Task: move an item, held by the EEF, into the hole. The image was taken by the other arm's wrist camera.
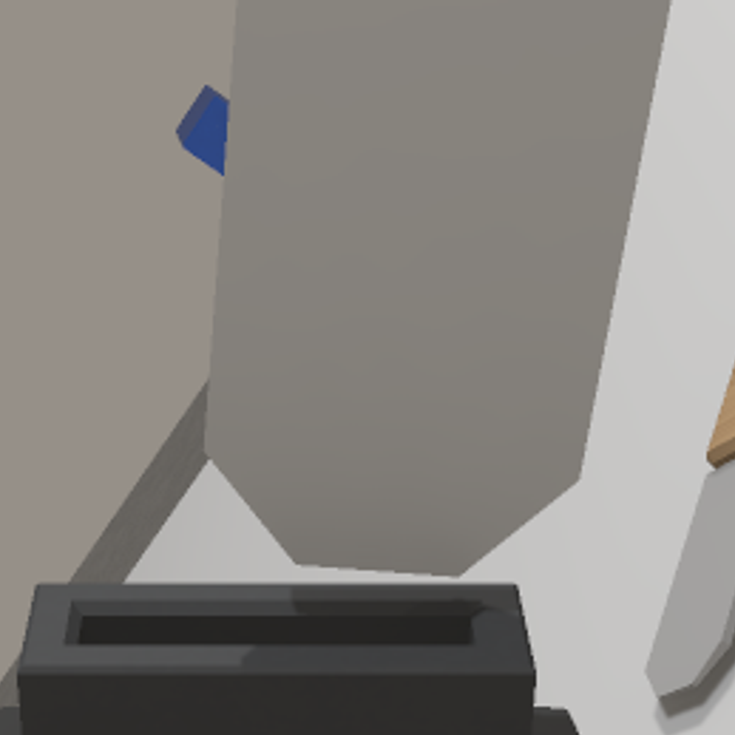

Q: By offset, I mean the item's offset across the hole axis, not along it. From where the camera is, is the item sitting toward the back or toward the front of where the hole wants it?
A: back
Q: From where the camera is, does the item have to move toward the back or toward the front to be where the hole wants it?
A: front
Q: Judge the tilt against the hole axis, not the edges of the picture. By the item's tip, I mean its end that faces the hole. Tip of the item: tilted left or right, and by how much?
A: Left by 5°
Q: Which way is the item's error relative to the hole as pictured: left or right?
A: Right
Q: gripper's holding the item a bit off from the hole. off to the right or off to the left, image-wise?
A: to the right
